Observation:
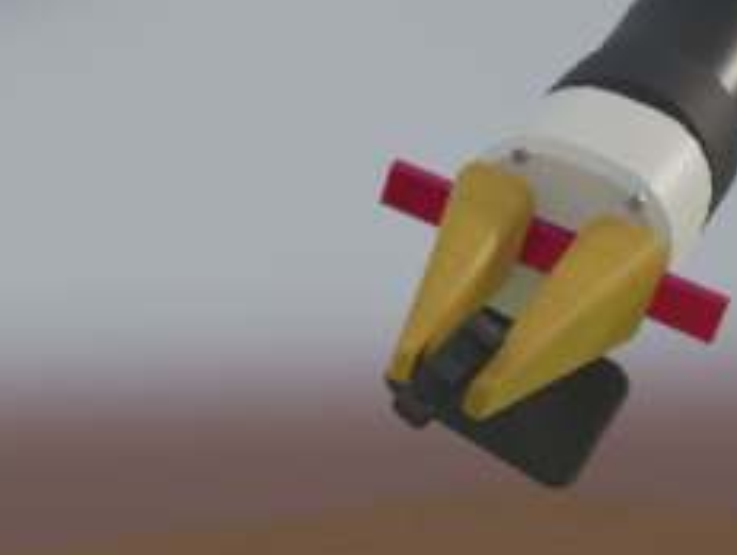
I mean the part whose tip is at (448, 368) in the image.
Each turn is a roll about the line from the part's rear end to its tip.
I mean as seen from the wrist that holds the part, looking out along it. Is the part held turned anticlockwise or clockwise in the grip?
Anticlockwise

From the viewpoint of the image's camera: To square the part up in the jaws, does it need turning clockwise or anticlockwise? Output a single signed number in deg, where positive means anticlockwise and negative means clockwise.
18
